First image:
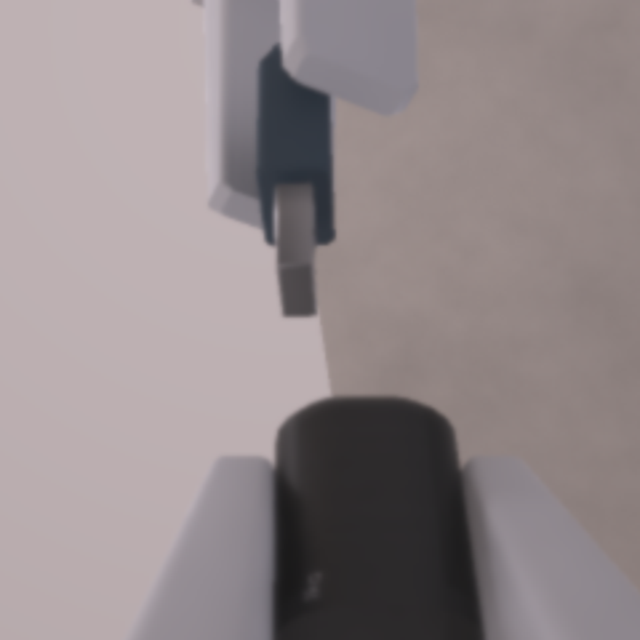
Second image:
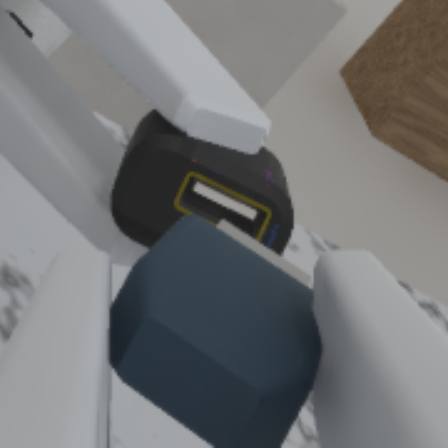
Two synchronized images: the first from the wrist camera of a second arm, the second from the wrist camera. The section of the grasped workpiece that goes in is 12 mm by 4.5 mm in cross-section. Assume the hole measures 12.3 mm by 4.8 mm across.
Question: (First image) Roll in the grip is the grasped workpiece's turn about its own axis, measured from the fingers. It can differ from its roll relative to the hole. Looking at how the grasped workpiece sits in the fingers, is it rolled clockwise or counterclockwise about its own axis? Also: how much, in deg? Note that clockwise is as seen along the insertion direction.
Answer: 29 deg clockwise

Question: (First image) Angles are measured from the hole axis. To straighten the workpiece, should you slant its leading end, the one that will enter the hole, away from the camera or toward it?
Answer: toward

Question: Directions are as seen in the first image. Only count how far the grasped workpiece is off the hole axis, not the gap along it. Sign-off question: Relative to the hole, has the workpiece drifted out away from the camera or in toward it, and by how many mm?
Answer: Out away from the camera, 2 mm

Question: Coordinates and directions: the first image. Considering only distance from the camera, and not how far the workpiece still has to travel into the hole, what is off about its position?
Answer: It is too far from the camera

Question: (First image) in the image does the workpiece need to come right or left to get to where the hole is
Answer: right

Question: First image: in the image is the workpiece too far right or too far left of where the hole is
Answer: too far left

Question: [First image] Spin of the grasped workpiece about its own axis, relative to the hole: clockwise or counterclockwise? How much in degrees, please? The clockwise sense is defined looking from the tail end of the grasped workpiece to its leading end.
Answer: 3 deg clockwise

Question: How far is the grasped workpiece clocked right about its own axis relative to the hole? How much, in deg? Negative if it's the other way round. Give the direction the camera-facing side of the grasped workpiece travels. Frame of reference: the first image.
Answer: -3

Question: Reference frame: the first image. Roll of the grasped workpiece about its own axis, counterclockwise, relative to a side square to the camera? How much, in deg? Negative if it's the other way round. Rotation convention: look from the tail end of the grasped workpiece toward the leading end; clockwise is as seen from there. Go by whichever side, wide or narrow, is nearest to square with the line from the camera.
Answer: -3
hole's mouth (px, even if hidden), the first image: (339, 487)
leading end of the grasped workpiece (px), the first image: (297, 292)
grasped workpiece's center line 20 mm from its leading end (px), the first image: (296, 160)
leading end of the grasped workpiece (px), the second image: (257, 263)
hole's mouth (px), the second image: (222, 208)
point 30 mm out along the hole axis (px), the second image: (224, 293)
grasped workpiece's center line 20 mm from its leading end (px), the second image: (225, 319)
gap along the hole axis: 28 mm
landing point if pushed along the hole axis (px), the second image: (249, 190)
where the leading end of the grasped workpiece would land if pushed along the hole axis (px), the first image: (298, 501)

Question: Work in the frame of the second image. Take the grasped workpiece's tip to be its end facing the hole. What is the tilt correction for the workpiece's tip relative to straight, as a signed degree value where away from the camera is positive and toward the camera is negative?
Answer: -6°

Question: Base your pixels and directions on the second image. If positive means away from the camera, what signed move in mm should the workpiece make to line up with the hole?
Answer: +2 mm

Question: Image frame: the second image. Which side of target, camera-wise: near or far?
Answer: Near.
